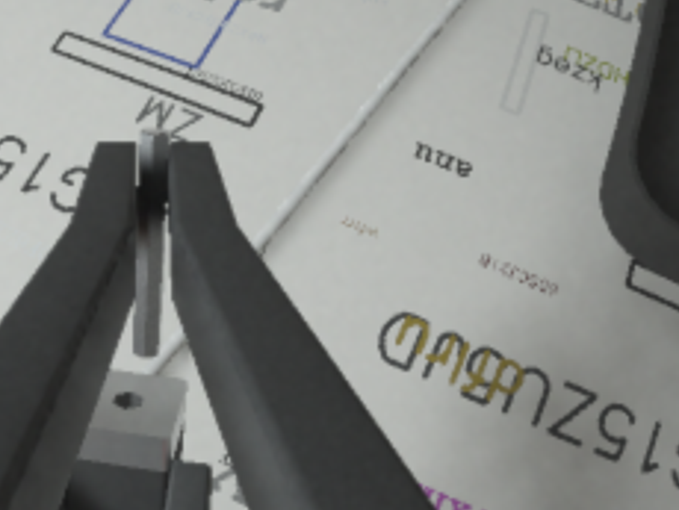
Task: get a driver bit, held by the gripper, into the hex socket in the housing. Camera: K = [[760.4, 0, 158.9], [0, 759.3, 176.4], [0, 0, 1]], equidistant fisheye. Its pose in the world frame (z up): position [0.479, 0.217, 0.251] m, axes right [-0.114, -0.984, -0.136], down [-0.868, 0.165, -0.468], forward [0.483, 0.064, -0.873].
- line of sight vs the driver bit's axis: 60.2°
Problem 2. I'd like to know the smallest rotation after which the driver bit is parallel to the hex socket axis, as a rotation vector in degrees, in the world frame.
[0, 0, 0]
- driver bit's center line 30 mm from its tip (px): [153, 183]
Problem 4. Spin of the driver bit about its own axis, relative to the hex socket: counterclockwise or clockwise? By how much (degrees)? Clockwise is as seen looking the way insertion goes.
Unclear from this view: probably between 11.0° clockwise and 33.0° counterclockwise. A closer look or another angle would help.
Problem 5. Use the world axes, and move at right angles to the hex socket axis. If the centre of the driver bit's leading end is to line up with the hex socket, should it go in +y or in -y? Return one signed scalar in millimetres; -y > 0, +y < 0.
-2.7
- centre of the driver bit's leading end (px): [146, 352]
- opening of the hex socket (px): [128, 400]
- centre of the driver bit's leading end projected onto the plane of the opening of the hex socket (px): [144, 397]
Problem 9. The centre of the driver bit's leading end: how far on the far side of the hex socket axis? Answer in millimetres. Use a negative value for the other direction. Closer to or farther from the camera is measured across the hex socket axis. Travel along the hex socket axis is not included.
1.1
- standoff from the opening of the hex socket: 9.1 mm
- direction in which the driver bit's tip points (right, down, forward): [-0.04, 0.96, 0.28]
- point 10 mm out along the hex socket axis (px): [129, 350]
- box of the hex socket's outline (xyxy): [112, 391, 143, 409]
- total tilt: 0.0°
